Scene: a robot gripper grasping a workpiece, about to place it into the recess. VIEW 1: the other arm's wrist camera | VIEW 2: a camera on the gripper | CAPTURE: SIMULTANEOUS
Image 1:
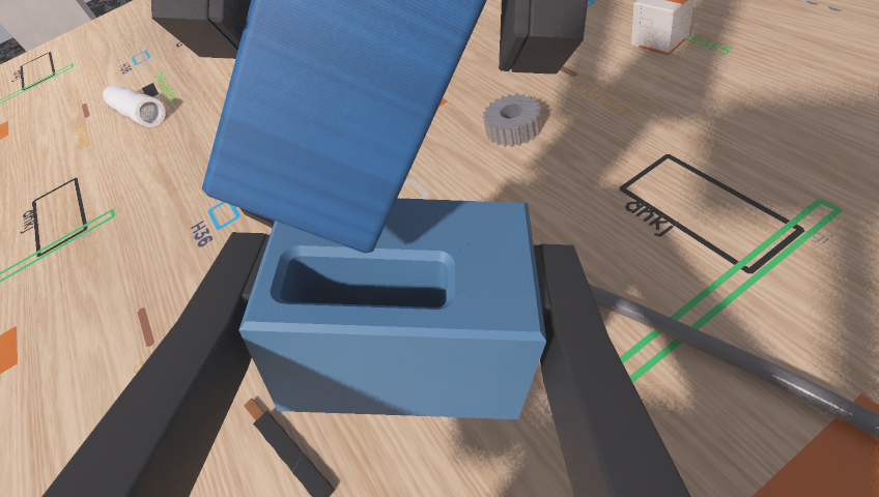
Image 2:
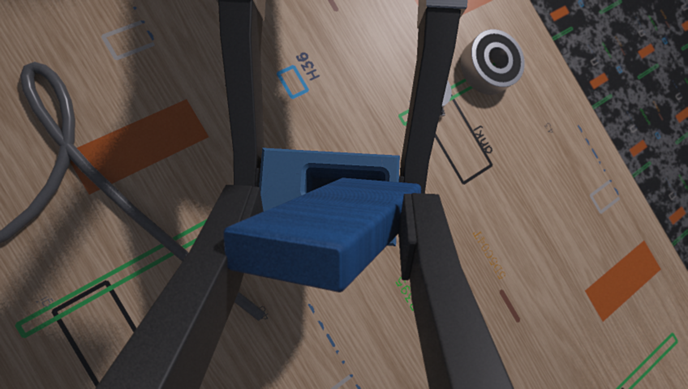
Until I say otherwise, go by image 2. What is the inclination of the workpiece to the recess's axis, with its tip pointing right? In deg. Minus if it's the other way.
24
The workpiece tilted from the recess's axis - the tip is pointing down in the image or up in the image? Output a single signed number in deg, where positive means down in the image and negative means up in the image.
-18
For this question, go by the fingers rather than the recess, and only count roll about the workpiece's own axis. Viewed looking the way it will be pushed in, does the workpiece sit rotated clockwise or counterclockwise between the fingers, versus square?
counterclockwise
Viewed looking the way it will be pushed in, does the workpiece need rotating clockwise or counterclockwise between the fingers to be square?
clockwise
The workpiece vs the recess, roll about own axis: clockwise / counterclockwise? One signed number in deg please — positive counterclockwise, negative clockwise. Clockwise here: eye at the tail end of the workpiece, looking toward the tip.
-1
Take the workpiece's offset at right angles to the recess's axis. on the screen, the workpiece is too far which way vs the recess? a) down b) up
a
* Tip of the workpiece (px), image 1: (294, 215)
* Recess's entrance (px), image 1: (365, 276)
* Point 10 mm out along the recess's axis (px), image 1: (361, 243)
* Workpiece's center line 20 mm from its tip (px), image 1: (327, 122)
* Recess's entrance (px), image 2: (345, 182)
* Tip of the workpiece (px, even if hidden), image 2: (379, 194)
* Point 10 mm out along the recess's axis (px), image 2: (344, 179)
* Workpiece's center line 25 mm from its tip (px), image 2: (354, 210)
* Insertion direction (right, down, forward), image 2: [0.01, 0.11, 0.99]
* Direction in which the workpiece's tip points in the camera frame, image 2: [0.41, -0.21, 0.89]
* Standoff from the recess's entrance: 11 mm
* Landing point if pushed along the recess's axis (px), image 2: (377, 197)
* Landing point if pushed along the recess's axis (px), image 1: (303, 253)
